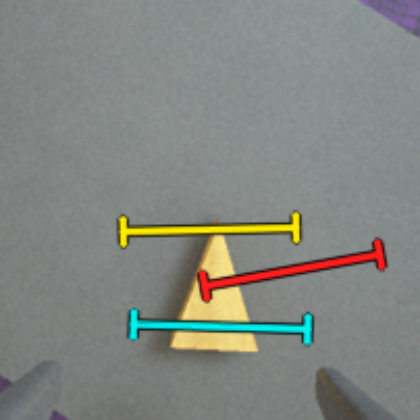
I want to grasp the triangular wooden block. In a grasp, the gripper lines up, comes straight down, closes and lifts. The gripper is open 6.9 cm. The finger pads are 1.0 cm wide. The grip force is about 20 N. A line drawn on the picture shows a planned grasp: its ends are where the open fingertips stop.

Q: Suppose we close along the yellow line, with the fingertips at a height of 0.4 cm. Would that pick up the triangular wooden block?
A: Yes.
